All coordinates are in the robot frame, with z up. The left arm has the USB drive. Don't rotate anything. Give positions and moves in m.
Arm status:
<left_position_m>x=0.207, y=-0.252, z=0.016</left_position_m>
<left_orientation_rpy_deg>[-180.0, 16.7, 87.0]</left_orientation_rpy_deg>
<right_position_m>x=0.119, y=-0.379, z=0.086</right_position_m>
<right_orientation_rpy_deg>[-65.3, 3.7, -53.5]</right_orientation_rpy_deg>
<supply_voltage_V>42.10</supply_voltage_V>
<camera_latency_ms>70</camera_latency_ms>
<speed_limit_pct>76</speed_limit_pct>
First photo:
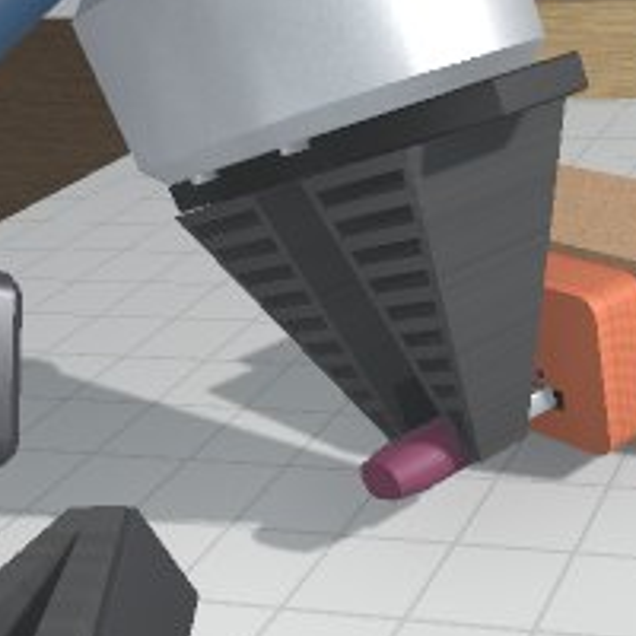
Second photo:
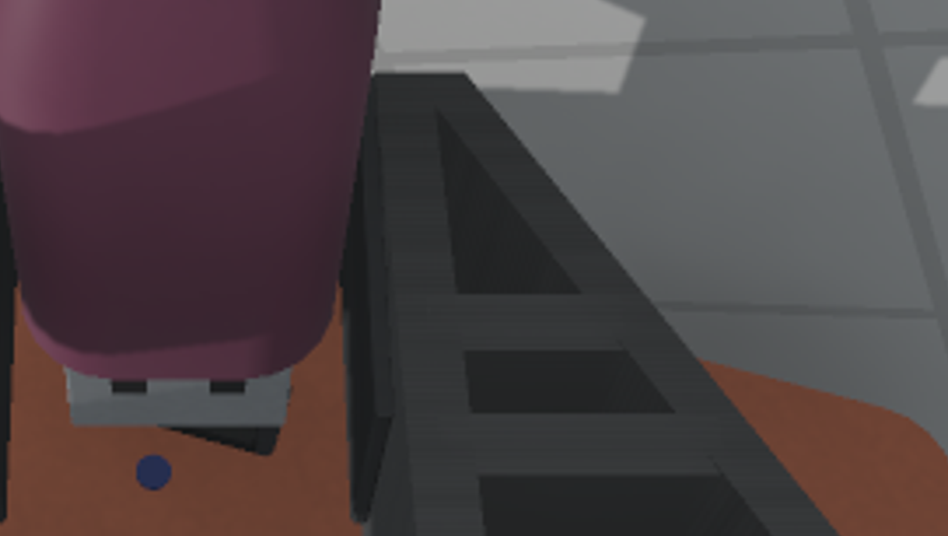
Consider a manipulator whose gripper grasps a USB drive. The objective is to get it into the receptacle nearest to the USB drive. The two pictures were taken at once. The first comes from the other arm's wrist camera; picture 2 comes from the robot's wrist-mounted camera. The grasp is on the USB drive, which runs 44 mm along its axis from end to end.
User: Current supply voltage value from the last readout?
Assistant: 42.10 V
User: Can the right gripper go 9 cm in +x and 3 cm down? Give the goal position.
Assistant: x=0.209, y=-0.379, z=0.056
